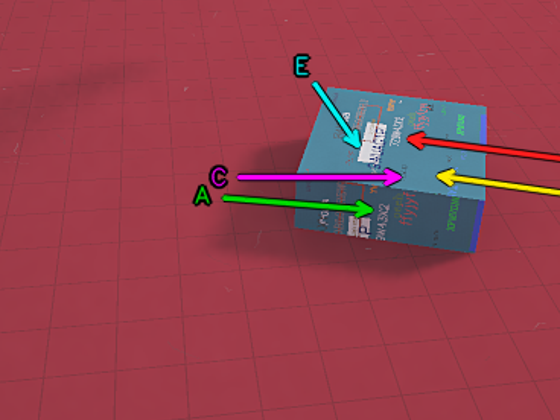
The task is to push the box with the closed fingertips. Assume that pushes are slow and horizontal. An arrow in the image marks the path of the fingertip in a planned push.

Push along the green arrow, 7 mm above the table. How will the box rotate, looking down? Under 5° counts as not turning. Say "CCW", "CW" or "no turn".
CCW
